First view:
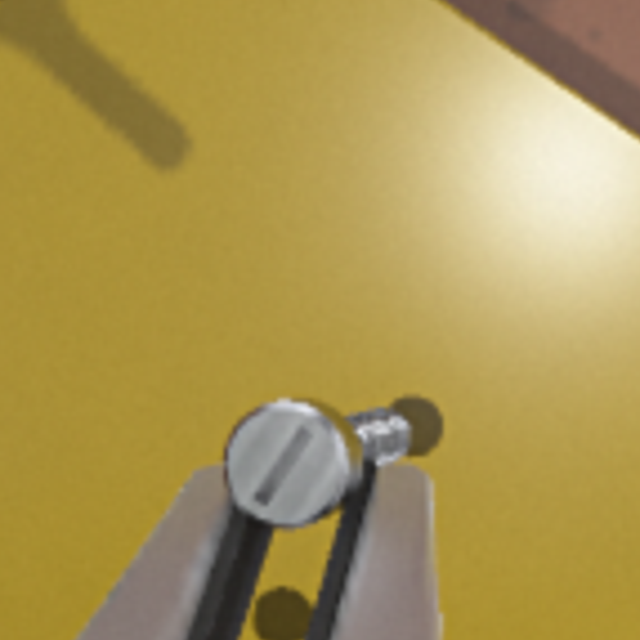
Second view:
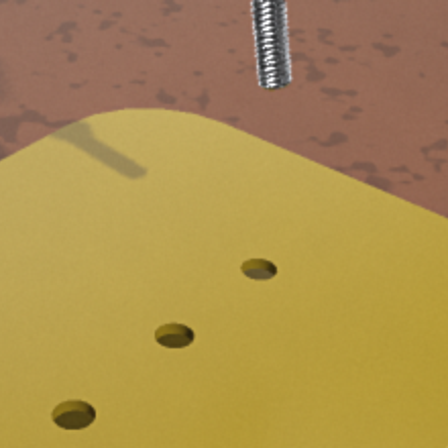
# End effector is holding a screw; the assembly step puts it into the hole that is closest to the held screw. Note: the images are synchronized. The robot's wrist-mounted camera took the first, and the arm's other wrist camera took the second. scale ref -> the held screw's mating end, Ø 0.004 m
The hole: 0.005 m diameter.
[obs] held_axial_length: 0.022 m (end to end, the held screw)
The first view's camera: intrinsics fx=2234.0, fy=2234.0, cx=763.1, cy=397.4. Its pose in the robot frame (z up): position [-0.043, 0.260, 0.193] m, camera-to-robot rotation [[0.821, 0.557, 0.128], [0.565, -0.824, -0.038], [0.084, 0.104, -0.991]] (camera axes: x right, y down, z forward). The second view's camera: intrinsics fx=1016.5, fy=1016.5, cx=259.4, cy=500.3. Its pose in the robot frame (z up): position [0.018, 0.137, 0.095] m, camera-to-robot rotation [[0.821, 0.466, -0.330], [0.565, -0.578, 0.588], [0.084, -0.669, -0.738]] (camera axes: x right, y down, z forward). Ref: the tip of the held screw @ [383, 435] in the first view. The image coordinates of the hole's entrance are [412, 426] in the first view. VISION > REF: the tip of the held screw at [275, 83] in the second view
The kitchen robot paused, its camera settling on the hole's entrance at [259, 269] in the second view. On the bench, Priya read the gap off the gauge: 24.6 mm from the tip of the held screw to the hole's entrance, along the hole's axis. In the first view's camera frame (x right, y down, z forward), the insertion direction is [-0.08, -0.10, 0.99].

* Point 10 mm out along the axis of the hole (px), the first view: [402, 442]
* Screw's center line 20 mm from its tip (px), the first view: [295, 462]
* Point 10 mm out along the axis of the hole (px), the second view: [265, 203]
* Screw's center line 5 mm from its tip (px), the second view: [271, 40]
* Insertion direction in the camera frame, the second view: [-0.08, 0.67, 0.74]
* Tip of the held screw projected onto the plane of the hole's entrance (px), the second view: [258, 259]
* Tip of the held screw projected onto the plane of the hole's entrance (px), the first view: [410, 398]
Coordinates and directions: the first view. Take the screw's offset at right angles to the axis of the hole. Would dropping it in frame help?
Yes
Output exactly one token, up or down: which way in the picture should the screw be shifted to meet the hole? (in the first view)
down
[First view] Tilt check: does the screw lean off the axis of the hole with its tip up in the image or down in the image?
Down
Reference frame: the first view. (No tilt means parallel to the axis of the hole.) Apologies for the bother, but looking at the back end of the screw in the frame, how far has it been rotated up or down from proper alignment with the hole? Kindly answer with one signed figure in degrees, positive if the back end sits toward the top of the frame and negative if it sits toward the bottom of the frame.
+2°
